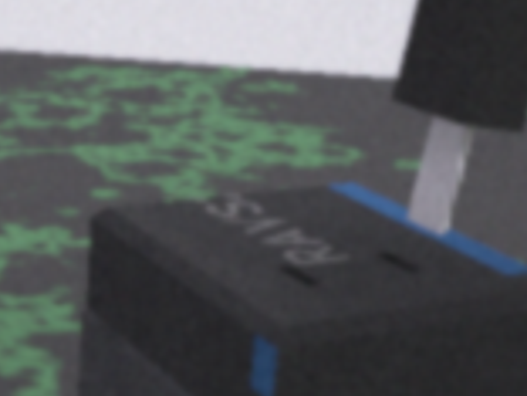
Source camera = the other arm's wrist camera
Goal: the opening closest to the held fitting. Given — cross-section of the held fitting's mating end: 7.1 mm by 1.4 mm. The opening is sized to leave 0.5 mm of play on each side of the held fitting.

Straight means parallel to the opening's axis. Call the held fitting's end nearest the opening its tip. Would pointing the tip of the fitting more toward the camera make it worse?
Yes

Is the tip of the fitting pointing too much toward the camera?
Yes

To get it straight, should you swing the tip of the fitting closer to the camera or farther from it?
farther

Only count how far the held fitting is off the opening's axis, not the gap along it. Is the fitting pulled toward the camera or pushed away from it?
pulled

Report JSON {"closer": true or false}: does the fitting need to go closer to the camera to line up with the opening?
{"closer": false}

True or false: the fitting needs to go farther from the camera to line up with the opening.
True

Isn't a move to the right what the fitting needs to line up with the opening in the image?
No

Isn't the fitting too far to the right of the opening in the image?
Yes

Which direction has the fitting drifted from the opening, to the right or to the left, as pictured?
It has drifted to the right.

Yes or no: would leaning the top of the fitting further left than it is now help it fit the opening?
yes

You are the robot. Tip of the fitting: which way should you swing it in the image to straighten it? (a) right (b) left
a
